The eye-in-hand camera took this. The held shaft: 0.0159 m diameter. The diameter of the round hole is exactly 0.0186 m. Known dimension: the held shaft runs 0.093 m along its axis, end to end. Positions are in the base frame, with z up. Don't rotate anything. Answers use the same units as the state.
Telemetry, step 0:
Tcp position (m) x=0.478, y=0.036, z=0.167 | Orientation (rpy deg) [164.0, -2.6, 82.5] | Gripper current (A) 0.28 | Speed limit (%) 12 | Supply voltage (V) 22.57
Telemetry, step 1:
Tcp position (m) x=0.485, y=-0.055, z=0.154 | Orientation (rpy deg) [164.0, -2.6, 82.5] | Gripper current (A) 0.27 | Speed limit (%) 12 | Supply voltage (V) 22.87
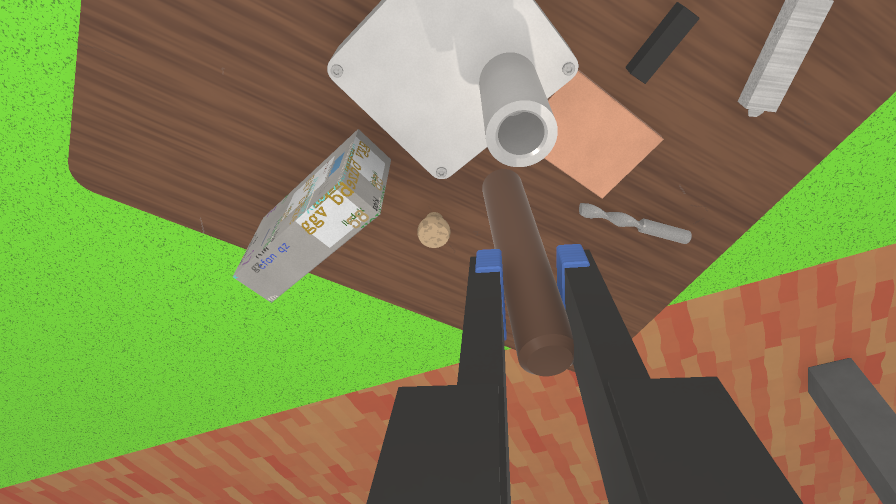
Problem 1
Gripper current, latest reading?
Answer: 0.27 A
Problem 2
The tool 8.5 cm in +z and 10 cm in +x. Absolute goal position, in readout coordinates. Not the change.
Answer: x=0.585, y=-0.055, z=0.239
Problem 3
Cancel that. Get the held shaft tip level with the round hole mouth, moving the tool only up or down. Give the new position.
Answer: x=0.485, y=-0.055, z=0.144
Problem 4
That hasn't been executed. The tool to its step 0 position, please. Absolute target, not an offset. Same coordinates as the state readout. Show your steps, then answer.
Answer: Now at x=0.485, y=-0.055, z=0.154
Move by x=-0.007, y=0.091, z=0.013
x: 0.485 - 0.007 = 0.478
y: -0.055 + 0.091 = 0.036
z: 0.154 + 0.013 = 0.167
Answer: x=0.478, y=0.036, z=0.167
